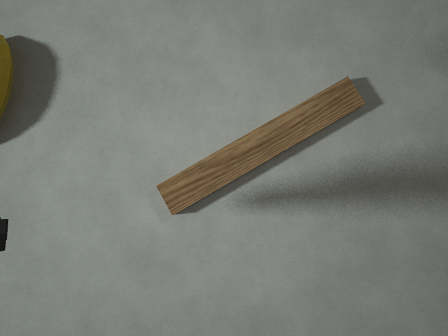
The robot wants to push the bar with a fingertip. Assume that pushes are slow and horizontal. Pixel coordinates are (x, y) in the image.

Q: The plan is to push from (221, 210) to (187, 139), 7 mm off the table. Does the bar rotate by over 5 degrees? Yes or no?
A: Yes
